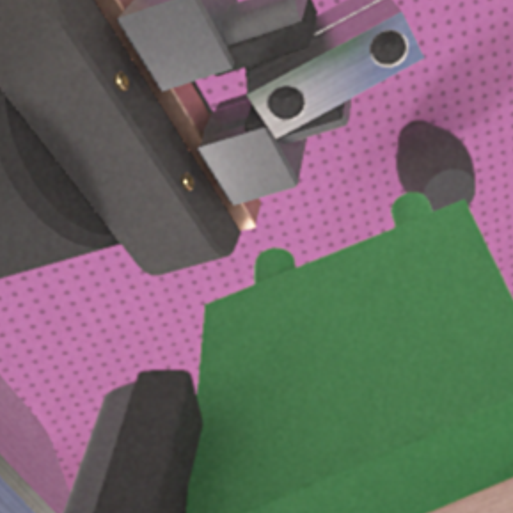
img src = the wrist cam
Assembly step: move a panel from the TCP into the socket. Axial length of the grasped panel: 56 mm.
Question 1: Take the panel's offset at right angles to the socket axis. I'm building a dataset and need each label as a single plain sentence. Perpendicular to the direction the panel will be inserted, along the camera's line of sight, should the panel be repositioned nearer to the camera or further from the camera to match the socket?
It should be repositioned nearer to the camera.
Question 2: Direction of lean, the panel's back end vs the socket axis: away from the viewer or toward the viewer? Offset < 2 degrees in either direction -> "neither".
neither
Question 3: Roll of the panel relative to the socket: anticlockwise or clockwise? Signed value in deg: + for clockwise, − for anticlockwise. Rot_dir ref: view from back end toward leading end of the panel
6
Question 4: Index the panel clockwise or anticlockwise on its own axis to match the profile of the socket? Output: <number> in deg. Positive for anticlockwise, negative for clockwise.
6
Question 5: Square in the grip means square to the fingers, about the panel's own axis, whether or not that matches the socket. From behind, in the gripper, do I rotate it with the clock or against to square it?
with
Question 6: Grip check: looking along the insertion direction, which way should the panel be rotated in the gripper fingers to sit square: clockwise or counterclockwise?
Clockwise
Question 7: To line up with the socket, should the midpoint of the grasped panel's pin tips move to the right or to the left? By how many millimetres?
10.1 mm right
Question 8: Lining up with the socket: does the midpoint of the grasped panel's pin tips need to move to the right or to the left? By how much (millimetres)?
10.1 mm right
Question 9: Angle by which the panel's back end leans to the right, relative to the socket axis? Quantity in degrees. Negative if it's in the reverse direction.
-3
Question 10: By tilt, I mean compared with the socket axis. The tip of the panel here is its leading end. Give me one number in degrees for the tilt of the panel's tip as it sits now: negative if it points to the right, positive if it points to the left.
-3°
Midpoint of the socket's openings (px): (337, 76)
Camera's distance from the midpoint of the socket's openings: 17.0 cm
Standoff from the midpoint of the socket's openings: 45.2 mm
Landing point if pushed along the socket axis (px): (315, 135)
